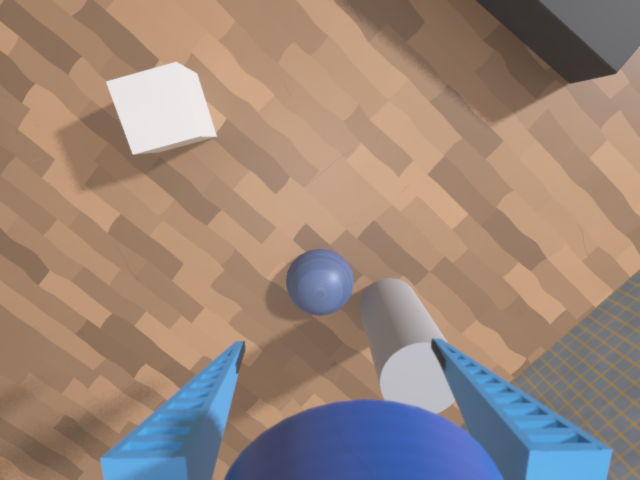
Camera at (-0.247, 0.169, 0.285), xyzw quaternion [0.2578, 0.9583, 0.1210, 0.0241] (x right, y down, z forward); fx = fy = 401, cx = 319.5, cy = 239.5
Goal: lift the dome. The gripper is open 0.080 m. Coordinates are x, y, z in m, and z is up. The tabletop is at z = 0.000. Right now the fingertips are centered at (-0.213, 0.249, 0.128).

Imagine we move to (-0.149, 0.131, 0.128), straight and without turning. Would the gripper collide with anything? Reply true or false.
false

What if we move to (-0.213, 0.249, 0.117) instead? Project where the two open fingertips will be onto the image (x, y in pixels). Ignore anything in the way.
(249, 333) and (424, 331)

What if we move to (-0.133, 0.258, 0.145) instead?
(89, 470) and (281, 467)

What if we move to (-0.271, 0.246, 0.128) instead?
(361, 275) and (553, 273)
